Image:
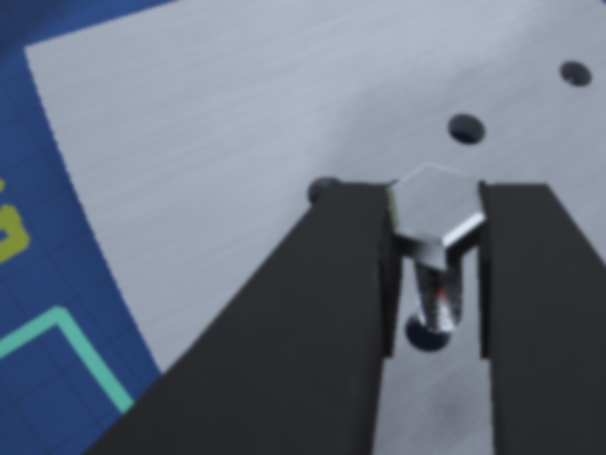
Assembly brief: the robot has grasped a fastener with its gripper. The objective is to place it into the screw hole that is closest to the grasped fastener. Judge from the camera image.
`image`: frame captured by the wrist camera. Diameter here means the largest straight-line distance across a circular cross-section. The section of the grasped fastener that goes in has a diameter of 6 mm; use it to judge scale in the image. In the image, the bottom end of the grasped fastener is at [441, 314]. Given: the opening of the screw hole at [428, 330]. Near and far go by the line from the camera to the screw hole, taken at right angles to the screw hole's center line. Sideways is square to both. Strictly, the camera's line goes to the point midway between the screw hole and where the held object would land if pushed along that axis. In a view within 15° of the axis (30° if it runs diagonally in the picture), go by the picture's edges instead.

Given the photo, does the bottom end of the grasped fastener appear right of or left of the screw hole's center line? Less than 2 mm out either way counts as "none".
none
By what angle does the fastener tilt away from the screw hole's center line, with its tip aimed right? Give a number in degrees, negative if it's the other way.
12
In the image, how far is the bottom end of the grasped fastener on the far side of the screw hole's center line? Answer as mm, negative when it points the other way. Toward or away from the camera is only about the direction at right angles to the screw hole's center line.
-0.5
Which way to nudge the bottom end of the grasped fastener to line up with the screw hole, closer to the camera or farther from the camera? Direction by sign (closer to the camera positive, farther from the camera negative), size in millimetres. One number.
-0.5
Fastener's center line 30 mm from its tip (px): [435, 202]
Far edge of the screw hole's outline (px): [438, 312]
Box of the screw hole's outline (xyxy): [404, 309, 451, 352]
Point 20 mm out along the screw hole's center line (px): [458, 274]
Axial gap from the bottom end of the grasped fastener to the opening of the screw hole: 8.1 mm
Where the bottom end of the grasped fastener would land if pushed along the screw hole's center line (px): [430, 335]
